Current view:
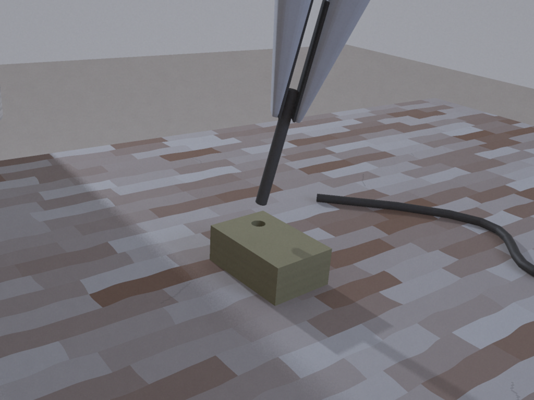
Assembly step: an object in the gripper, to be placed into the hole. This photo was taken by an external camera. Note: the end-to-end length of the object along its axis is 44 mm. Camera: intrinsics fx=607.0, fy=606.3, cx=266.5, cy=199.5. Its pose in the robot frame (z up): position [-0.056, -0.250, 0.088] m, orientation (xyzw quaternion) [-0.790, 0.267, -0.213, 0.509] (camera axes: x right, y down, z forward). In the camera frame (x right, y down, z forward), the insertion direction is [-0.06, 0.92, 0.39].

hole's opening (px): [258, 223]
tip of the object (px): [260, 203]
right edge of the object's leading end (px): [266, 204]
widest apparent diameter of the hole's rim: 14 px
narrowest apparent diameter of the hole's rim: 6 px
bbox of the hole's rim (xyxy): [251, 220, 265, 226]
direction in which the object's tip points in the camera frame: [-0.26, 0.90, 0.36]
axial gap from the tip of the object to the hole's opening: 10.0 mm
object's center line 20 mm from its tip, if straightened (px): [264, 152]
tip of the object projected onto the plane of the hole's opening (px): [259, 227]
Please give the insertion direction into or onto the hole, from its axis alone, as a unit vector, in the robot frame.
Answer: [0.00, 0.00, -1.00]
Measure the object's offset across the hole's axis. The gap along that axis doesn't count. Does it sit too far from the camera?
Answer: No.
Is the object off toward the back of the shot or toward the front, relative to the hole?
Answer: Toward the front
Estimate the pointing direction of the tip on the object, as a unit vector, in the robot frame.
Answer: [-0.16, 0.11, -0.98]
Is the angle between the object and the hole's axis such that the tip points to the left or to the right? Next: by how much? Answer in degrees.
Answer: 11 degrees left
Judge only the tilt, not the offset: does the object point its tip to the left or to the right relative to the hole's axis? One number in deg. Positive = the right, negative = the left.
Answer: -11
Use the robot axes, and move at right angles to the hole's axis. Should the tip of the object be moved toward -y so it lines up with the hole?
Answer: no
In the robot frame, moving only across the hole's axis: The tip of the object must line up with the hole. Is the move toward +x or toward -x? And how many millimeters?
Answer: 2.1 mm +x
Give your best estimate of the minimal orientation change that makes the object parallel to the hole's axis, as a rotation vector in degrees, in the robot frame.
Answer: [-6, -9, 0]
